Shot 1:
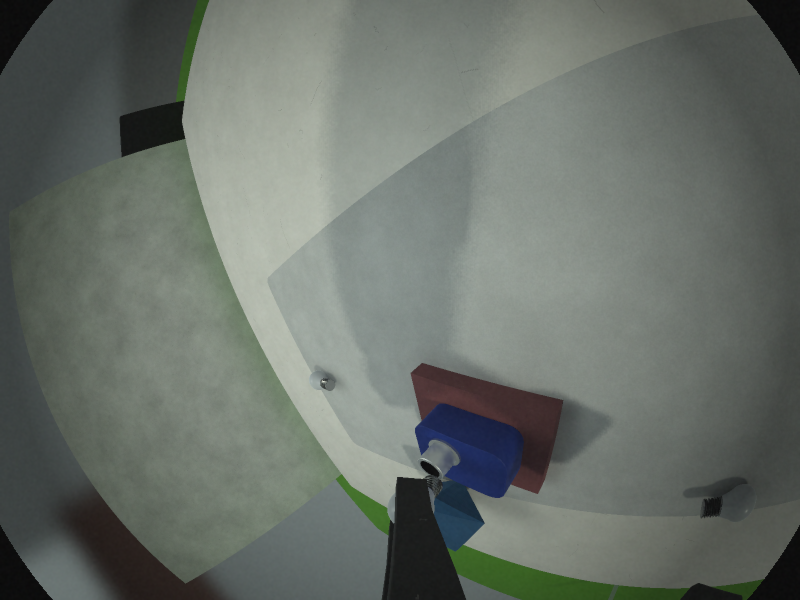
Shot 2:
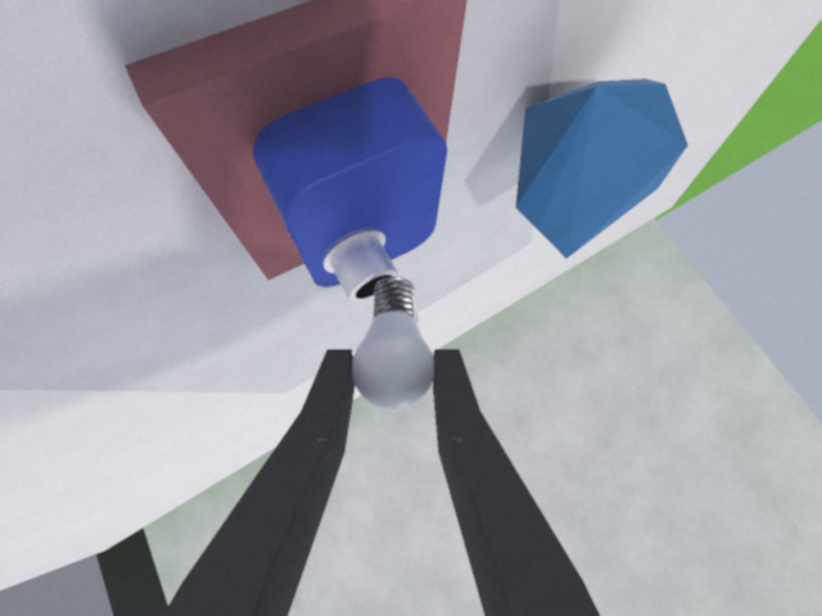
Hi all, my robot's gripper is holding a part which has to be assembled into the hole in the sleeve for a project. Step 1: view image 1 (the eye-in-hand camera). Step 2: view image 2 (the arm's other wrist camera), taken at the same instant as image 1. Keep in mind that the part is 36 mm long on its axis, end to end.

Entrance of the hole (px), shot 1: (429, 469)
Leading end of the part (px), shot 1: (433, 483)
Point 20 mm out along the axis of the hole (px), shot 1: (405, 495)
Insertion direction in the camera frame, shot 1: [0.65, -0.40, 0.65]
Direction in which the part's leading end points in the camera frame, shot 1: [0.49, 0.06, 0.87]
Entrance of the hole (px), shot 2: (374, 287)
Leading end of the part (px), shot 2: (394, 287)
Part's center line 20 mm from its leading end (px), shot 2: (393, 348)
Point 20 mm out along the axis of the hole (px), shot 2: (405, 343)
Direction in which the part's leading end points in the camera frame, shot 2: [-0.01, -0.85, 0.53]
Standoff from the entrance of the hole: 5 mm
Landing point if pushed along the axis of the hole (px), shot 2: (386, 273)
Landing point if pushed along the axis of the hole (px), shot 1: (438, 477)
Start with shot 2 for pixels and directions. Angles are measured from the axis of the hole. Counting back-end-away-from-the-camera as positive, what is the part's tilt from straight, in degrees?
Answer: -19 degrees
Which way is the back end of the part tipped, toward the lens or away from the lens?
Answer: Toward the lens
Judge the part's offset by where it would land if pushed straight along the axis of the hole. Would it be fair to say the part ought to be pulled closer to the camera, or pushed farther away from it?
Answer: pushed
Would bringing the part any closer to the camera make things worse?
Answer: Yes
